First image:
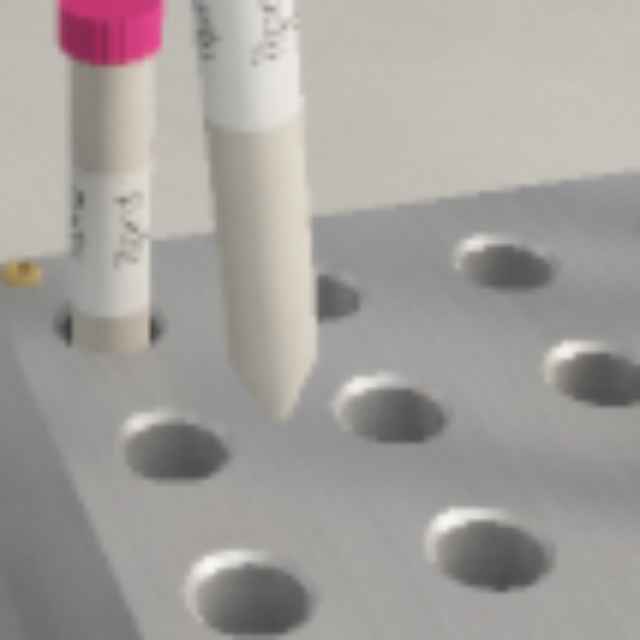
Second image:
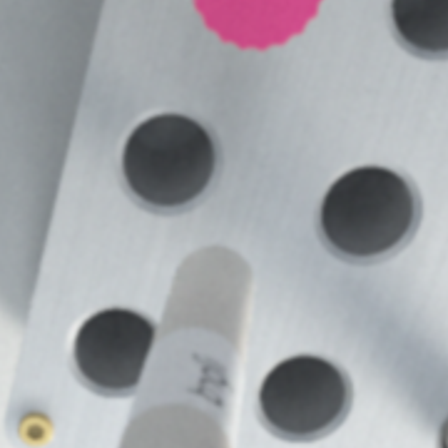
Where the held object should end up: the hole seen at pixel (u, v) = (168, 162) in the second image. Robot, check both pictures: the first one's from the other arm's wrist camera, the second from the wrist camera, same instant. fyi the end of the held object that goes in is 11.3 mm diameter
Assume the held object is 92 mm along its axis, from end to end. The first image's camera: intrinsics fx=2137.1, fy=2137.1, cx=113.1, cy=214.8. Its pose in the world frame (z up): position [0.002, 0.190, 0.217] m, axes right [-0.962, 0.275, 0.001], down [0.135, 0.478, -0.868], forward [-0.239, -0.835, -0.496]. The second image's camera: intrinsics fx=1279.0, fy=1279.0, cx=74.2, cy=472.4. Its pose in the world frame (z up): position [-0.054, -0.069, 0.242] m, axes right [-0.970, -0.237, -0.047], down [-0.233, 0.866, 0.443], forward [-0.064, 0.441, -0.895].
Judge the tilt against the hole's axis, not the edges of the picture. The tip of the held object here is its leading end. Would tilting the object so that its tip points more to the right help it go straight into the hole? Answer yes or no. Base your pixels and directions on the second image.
no
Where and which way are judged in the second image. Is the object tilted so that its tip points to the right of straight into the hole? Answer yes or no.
yes
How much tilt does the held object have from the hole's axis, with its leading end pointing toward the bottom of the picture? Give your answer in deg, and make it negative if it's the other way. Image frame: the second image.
0.8
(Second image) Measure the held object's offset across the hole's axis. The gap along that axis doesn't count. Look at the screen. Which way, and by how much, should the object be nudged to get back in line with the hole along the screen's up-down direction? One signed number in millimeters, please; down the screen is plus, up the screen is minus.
-12.6 mm
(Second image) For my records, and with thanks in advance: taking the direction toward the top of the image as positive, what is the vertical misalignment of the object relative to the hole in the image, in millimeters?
-12.6 mm
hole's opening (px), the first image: [174, 445]
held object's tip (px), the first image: [277, 415]
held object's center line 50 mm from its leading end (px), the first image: [248, 69]
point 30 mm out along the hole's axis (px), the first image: [177, 249]
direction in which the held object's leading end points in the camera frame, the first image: [0.11, 0.84, 0.53]
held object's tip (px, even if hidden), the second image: [218, 264]
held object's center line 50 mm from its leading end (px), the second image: [190, 390]
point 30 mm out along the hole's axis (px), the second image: [173, 215]
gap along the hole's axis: 9.9 mm
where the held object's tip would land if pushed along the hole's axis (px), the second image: [215, 245]
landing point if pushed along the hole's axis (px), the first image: [274, 478]
